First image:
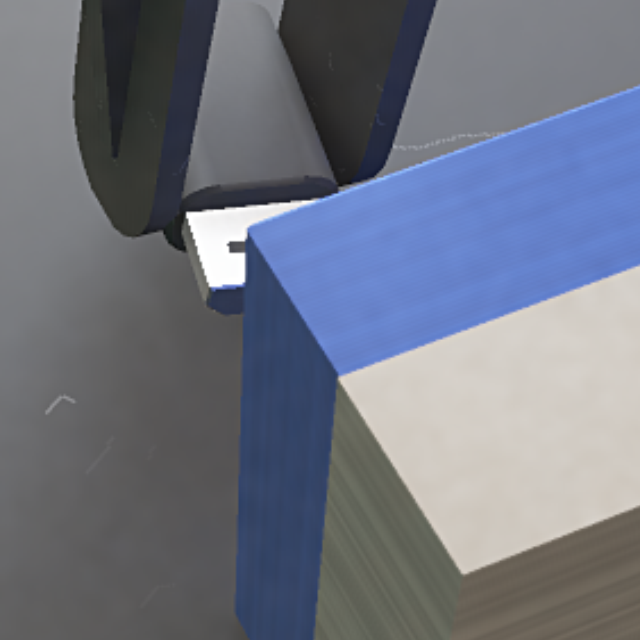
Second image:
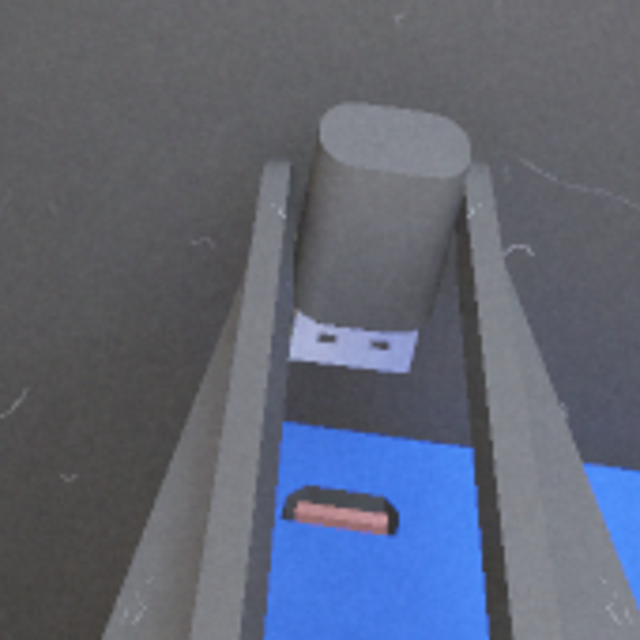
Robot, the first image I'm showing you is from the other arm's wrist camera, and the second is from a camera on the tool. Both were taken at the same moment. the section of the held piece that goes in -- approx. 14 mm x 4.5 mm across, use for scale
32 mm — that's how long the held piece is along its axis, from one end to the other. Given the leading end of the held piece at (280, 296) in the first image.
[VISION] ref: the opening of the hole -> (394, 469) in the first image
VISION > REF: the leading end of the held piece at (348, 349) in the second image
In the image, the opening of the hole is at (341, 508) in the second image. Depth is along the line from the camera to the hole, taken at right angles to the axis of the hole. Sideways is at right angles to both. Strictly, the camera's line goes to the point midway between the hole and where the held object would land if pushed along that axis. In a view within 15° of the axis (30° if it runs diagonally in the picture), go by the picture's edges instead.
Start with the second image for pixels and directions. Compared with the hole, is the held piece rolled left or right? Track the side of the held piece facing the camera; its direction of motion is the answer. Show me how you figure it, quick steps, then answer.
Across its leading end, its midline runs from (289, 342) to (406, 357)
Matched to the hole, that would run from (291, 334) to (406, 365)
So it's rolled about 9° right
So: right
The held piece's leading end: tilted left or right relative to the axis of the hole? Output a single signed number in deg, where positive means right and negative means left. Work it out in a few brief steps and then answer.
Leading end at (348, 349)
30 mm back along its center line: (392, 155)
If it were straight, that would be at (347, 134)
The difference has a component of 44.4 px right
At about 9.15 px/mm, that's 44.4 / 9.15 = 4.9 mm
Its tail end leans asin(4.9 / 30) = 9° that way, so its leading end points left
So: -9
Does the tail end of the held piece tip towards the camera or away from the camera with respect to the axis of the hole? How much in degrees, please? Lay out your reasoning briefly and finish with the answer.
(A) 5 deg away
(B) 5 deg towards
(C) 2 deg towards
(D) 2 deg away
Leading end at (348, 349)
30 mm back along its center line: (392, 155)
If it were straight, that would be at (347, 134)
The difference has a component of 17.1 px towards the camera
At about 6.16 px/mm, that's 17.1 / 6.16 = 2.8 mm
Its tail end leans asin(2.8 / 30) = 5° that way, so its leading end points away from the camera
So: B
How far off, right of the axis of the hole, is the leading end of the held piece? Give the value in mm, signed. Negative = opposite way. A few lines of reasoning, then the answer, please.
Leading end at (348, 349), hole at (341, 508)
Gap along the axis ≈ 22.3 mm
Pushed straight in, it lands at (349, 492)
Its miss has a component of 8.1 px right
Scale that way ≈ 8.14 px/mm
Offset = 8.1 / 8.14 = 1.0 mm
So: 1.0
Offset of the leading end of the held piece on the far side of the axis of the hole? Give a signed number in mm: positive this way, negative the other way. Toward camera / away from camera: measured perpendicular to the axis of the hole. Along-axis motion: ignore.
2.0
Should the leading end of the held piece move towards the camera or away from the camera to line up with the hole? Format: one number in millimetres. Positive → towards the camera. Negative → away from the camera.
2.0
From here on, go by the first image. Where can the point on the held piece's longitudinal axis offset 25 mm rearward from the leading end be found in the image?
(210, 93)
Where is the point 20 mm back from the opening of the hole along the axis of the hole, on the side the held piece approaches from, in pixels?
(287, 300)
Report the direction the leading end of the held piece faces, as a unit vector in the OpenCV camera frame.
[0.20, 0.82, -0.54]
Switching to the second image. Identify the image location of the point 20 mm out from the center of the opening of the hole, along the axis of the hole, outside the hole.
(340, 380)
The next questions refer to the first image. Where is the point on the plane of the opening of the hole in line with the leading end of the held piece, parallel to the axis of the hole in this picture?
(398, 482)
